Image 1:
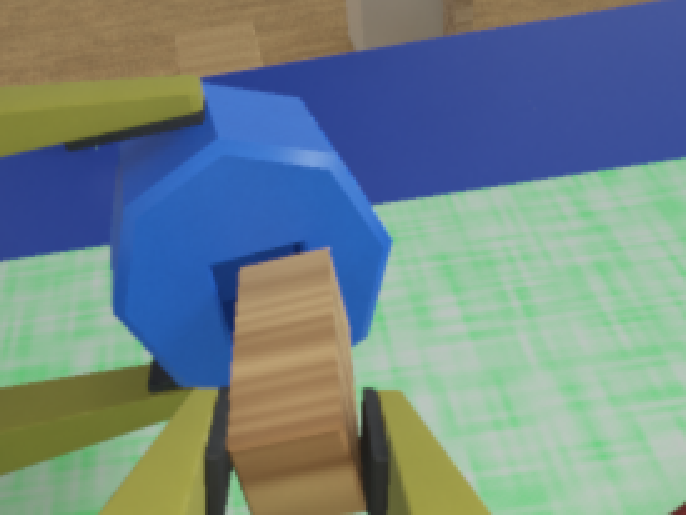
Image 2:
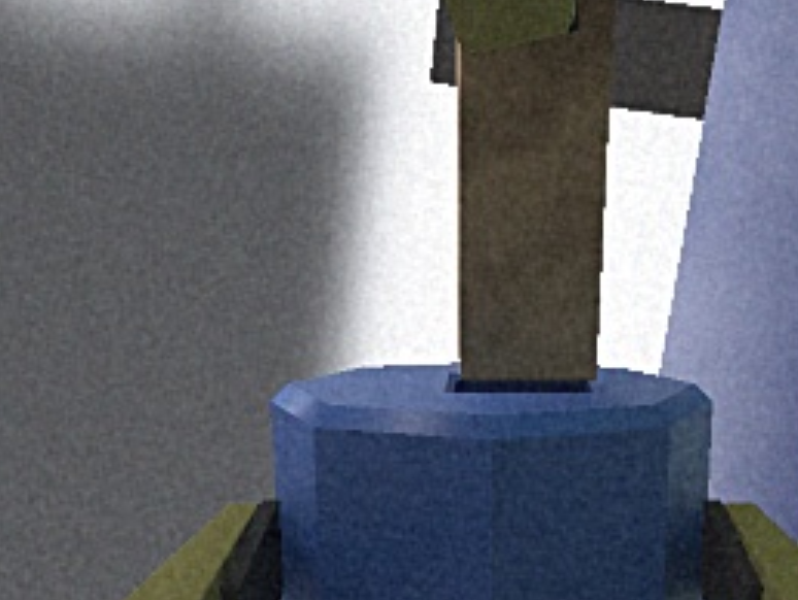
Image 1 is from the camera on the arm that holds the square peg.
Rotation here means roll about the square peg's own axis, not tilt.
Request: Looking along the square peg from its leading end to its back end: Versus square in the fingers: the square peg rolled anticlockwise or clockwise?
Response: Clockwise
